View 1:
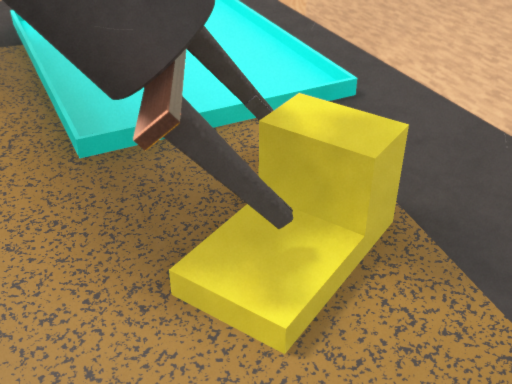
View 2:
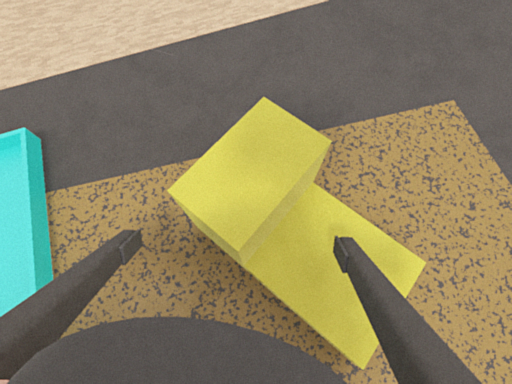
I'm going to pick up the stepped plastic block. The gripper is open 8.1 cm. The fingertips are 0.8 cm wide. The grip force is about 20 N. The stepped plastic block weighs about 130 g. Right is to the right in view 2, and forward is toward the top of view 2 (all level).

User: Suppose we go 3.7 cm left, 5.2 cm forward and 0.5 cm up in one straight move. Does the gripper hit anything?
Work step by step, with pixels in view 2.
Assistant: Path of the gripper's tip: (236, 240) to (162, 131)
Height above the table: 3.0 cm to 3.5 cm
After 2.5 cm, a finger hits the stepped plastic block at (298, 189).
Answer: Yes.
